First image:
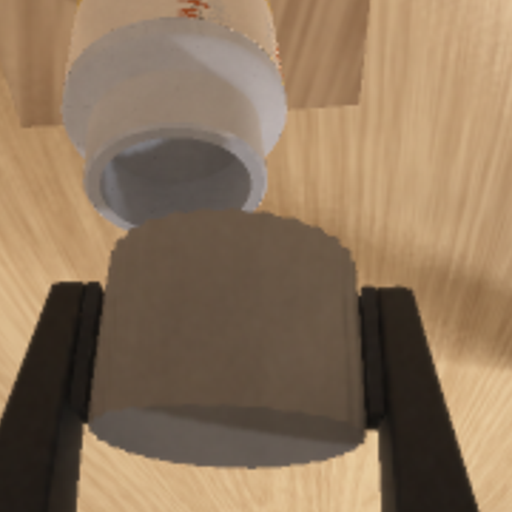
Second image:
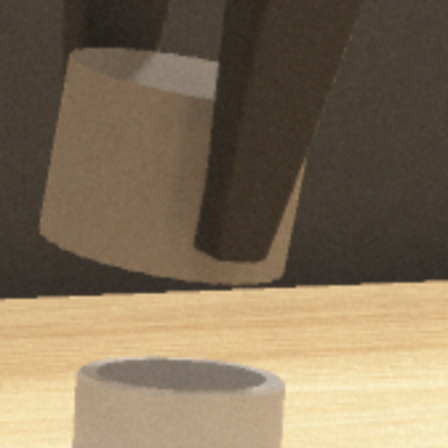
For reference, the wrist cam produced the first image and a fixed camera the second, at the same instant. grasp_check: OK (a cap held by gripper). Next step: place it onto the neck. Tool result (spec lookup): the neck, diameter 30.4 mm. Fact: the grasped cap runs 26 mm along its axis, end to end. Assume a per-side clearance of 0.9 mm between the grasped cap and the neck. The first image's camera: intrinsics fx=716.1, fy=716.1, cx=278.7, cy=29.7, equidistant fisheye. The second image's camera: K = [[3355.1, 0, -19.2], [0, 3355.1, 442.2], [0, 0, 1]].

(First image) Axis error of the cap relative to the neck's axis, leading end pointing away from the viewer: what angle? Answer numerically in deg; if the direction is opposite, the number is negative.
-5
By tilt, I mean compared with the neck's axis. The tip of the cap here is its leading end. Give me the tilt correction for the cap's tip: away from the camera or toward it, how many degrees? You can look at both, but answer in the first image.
Away from the camera, 5°
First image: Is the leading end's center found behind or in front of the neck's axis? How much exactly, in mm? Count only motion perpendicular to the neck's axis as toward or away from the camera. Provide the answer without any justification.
0 mm
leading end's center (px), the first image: [232, 272]
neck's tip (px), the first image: [175, 189]
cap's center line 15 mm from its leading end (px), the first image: [229, 366]
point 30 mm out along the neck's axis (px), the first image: [181, 354]
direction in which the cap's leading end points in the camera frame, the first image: [0.00, -0.69, 0.73]
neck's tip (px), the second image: [180, 374]
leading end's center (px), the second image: [160, 250]
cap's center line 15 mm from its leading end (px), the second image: [179, 150]
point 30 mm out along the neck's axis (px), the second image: [192, 169]
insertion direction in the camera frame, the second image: [-0.04, 0.98, 0.20]
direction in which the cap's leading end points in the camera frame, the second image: [-0.17, 0.95, 0.27]
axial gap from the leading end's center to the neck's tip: 17 mm
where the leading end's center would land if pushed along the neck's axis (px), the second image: [154, 364]
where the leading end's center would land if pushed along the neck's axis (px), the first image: [224, 185]
